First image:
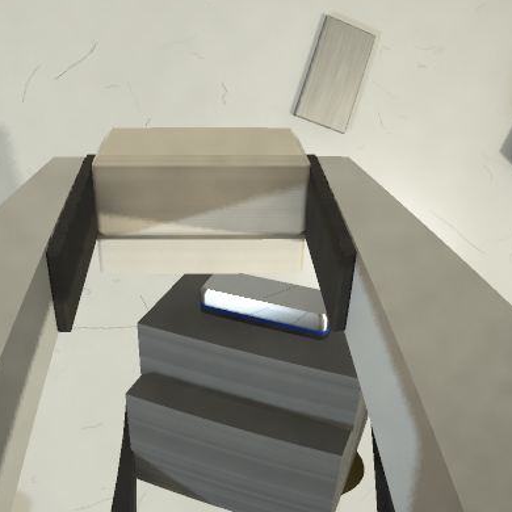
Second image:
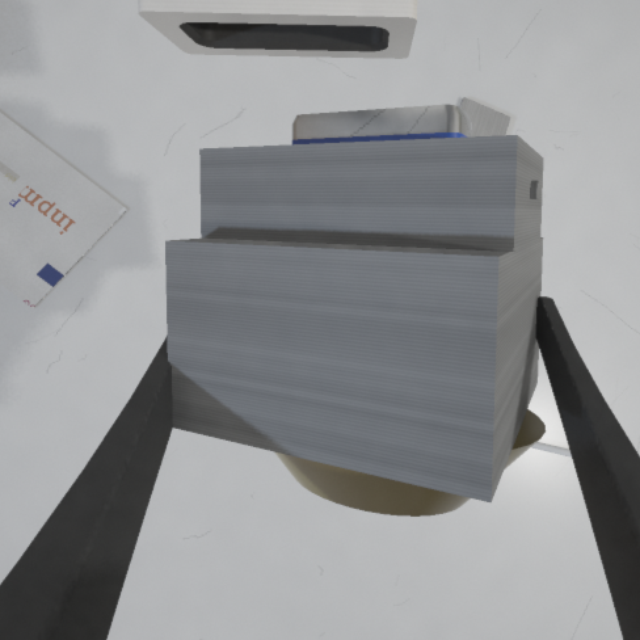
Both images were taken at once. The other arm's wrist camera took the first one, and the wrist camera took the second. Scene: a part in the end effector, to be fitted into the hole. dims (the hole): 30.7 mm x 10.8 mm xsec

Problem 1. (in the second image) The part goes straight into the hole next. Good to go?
Not yet. Twist the part 25° clockwise, as seen from its rear end. Move the part 15 mm left and 1 mm towards the camera. Then slide it straight in.
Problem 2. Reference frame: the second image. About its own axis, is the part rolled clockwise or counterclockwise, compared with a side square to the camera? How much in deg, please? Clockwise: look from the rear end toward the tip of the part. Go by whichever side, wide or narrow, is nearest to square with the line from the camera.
24° counterclockwise
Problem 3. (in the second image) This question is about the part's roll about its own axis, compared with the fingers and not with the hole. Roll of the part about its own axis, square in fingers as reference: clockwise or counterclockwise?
Counterclockwise
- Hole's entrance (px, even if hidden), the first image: (201, 249)
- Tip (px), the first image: (268, 290)
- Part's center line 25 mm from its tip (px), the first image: (263, 377)
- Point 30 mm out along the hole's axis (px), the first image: (201, 361)
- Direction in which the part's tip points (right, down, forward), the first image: [0.01, -0.92, -0.39]
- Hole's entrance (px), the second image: (288, 38)
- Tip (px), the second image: (379, 115)
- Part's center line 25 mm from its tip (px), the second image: (378, 261)
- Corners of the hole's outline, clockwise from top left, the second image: (181, 24), (383, 28), (382, 50), (204, 46)
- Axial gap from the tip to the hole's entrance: 12 mm
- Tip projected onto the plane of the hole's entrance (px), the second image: (380, 44)
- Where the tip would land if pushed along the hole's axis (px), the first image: (271, 244)
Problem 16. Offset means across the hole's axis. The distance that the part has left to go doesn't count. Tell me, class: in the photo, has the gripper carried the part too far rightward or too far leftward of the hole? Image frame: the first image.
It has carried it too far rightward.
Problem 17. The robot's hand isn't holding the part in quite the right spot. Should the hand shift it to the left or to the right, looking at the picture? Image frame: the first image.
It should shift it to the left.
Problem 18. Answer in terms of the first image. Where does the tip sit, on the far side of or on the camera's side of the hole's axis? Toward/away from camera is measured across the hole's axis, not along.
Far side
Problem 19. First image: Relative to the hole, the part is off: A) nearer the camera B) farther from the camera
B
